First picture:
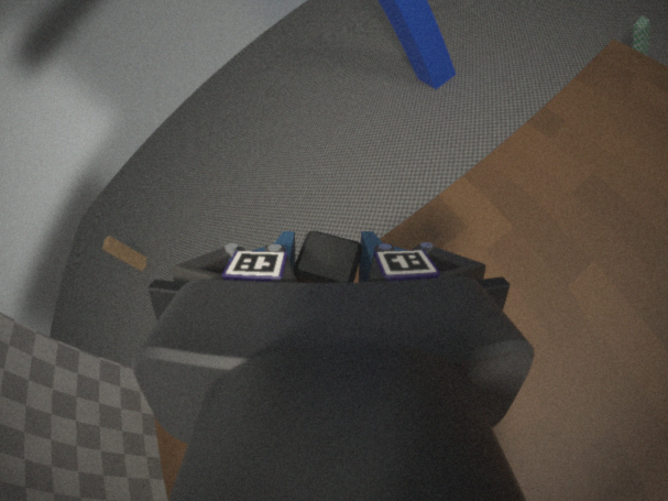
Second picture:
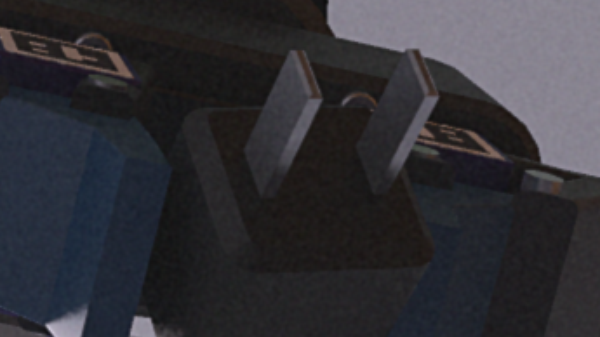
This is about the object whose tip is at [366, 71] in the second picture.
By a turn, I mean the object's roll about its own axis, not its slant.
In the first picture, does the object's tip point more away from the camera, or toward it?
away
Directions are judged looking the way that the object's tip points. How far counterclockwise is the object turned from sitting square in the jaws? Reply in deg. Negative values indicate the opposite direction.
-17
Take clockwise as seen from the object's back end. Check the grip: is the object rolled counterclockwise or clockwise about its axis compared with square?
clockwise
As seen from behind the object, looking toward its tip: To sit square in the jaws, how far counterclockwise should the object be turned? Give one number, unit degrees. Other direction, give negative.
17
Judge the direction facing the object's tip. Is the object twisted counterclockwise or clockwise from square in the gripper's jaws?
counterclockwise
